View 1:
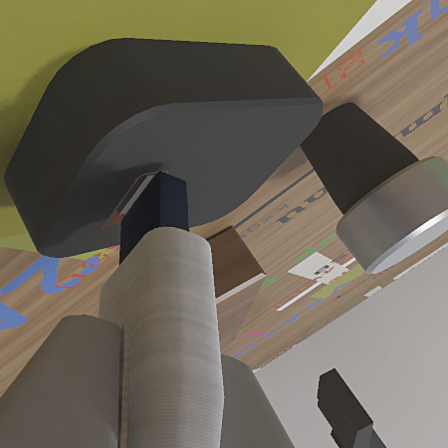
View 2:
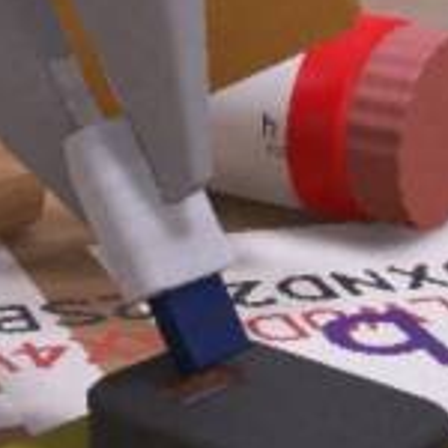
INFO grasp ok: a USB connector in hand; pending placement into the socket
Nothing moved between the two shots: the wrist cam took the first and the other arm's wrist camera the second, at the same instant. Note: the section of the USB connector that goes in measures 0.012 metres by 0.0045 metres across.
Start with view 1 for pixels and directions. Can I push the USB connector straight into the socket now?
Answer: Not yet. Tilt the USB connector's back end 23 deg to the right and 25 deg away from the viewer, pivoting on its tip. Shift the USB connector 2.3 mm to the left and 2.6 mm away from the viewer. Then push it straight in.
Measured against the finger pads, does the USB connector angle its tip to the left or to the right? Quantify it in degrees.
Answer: 0 deg
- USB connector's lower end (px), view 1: [152, 201]
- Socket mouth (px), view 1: [134, 200]
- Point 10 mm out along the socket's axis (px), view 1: [167, 255]
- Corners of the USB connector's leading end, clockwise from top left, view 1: [159, 169], [187, 180], [147, 229], [120, 220]
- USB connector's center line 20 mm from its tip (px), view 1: [152, 323]
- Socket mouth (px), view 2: [201, 386]
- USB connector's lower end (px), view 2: [216, 362]
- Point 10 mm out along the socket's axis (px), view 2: [202, 321]
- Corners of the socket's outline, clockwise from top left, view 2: [157, 394], [217, 369], [245, 379], [185, 404]
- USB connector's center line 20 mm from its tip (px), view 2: [160, 235]
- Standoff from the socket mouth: 2.7 mm
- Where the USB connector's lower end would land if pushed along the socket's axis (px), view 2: [216, 379]
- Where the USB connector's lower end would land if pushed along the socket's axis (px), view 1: [143, 186]
